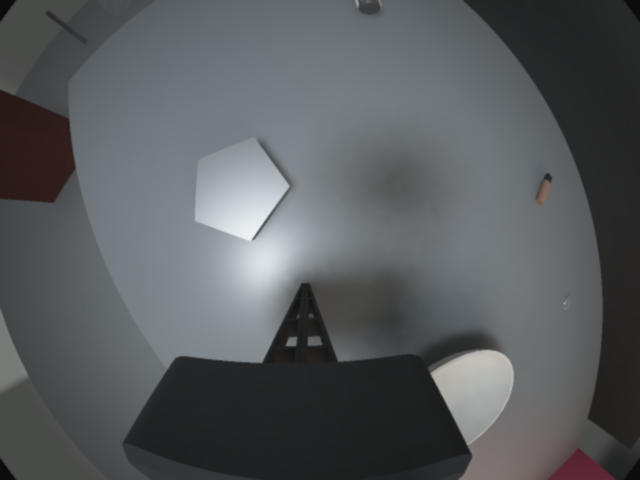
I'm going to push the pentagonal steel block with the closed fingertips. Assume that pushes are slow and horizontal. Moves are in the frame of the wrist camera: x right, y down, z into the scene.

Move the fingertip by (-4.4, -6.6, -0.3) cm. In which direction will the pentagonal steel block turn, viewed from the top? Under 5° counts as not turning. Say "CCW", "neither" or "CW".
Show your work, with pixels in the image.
The push goes from (306, 289) to (247, 202).
In the image, it goes mostly up.
The center of mass is at (237, 188).
The push's line passes through the center of mass.
Pushing up, through the center of mass, slides it with almost no turn.
Answer: neither
